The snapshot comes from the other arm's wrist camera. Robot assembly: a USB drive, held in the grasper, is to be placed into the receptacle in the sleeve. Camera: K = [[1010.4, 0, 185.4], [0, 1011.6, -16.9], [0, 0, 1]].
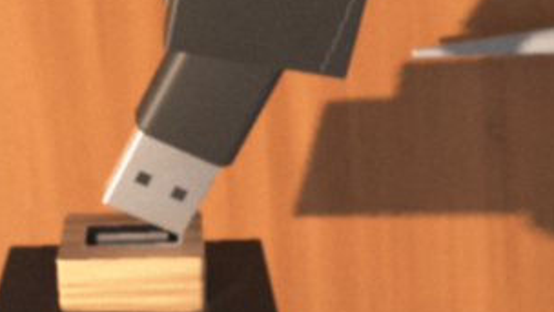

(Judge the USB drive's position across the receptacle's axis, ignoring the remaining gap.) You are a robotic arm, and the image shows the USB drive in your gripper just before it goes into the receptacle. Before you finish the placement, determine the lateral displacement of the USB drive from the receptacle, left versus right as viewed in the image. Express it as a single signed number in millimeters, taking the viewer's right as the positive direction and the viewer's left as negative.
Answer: +2 mm
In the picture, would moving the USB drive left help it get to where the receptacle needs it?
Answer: Yes
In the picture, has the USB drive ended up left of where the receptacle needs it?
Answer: No
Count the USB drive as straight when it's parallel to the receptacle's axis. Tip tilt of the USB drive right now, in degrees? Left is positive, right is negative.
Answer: +27.5°
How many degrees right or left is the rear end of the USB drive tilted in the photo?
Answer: 27.5° right.
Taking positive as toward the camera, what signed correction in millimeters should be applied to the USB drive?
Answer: +1 mm
